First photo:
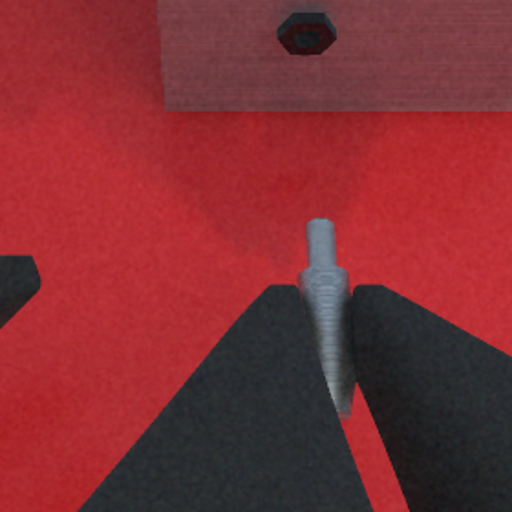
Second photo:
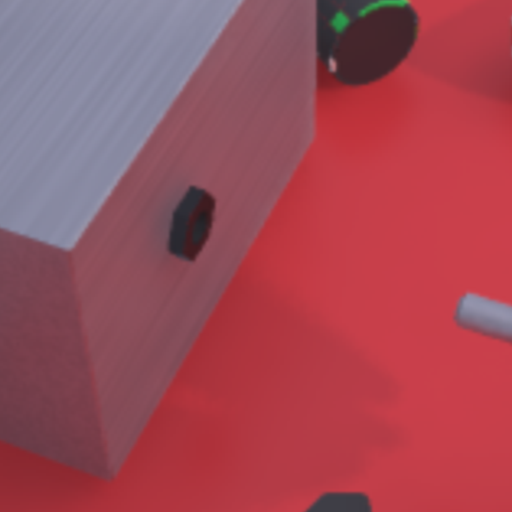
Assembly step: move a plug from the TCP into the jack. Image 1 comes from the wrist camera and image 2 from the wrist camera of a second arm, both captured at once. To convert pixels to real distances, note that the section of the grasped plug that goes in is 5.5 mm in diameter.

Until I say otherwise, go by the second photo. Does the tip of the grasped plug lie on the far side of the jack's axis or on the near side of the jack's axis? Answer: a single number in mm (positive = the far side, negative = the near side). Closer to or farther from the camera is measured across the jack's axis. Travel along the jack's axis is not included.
0.0
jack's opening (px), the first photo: (307, 39)
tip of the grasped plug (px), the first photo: (319, 222)
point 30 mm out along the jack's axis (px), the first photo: (315, 160)
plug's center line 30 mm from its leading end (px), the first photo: (329, 378)
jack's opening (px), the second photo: (199, 226)
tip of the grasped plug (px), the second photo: (458, 308)
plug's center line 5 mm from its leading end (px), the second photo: (489, 318)
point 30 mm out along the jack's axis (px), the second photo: (374, 282)
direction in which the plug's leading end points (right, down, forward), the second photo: [-0.92, -0.30, 0.27]
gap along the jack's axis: 43.5 mm
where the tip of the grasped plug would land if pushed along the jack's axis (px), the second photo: (199, 226)
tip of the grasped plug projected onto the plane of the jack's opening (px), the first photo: (307, 39)
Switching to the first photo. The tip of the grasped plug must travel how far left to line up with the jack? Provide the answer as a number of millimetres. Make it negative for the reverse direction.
0.0
